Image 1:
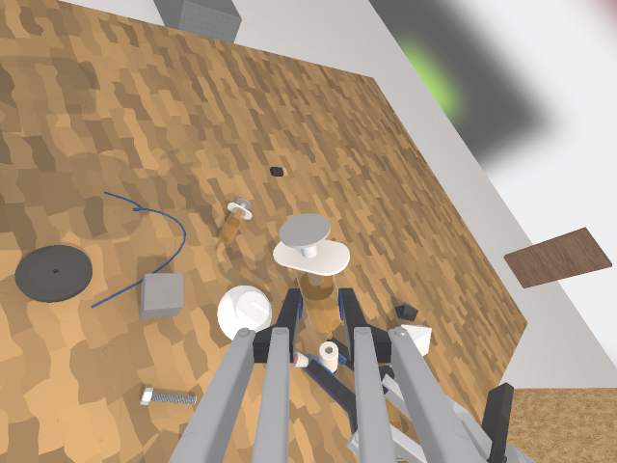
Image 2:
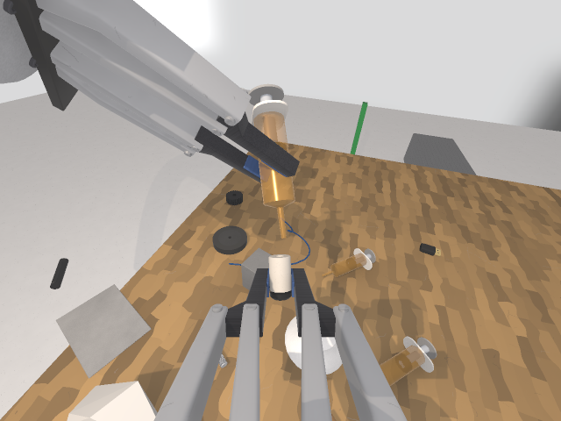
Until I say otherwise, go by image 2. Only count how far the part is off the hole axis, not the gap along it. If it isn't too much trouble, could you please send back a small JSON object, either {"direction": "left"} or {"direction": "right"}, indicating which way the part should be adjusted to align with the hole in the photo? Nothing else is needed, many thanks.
{"direction": "left"}
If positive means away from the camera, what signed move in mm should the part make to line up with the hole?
-1 mm
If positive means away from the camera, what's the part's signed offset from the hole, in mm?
+1 mm
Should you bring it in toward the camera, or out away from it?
In toward the camera
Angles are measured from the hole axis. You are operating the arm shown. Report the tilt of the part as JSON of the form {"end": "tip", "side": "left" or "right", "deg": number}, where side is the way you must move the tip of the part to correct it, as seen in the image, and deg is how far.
{"end": "tip", "side": "left", "deg": 5}
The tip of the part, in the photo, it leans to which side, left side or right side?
right
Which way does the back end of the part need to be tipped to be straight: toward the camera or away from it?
The back end needs to be tipped toward the camera.
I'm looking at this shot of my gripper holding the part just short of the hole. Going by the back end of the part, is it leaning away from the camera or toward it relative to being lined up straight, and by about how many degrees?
Away from the camera, 6°
